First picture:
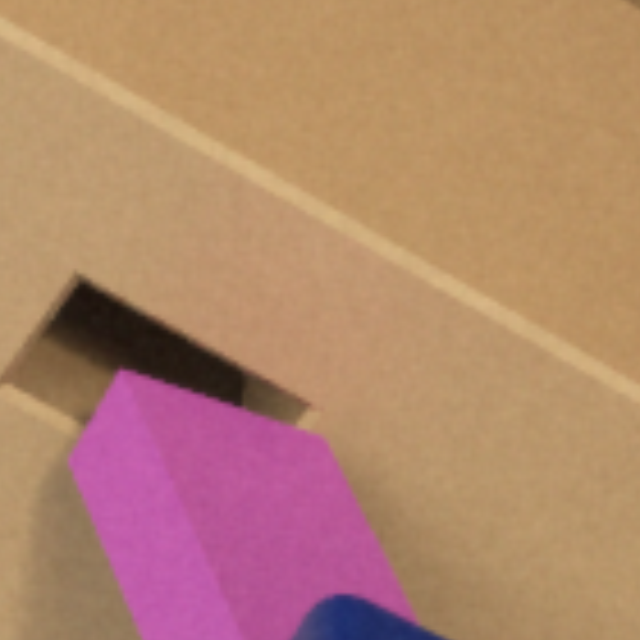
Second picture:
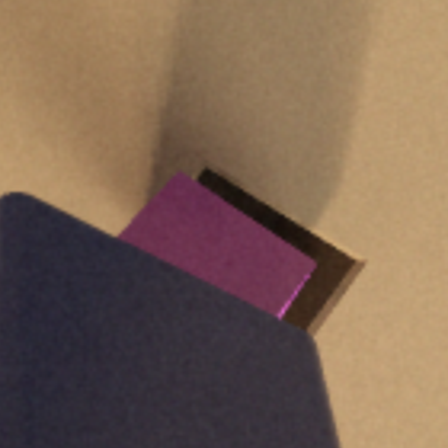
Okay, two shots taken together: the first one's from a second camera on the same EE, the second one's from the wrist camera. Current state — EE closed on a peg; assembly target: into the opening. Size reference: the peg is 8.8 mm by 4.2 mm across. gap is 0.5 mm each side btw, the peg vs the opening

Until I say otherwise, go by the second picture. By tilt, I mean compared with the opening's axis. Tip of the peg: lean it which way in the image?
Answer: Left
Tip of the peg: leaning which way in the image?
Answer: Right
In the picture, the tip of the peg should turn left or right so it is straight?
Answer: left
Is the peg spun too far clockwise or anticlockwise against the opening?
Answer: anticlockwise
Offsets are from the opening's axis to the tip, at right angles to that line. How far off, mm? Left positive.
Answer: 1.3 mm
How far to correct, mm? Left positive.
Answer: -1.3 mm
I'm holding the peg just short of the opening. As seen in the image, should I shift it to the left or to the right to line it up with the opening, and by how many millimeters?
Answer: To the right, 1.3 mm
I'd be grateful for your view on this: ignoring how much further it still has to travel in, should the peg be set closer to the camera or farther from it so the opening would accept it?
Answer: farther
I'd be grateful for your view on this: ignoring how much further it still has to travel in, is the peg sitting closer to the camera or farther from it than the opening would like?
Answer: closer
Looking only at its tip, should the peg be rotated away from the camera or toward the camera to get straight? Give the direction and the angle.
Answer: Toward the camera, 6°
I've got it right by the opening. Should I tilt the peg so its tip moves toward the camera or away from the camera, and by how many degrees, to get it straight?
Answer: Tip toward the camera, 6°
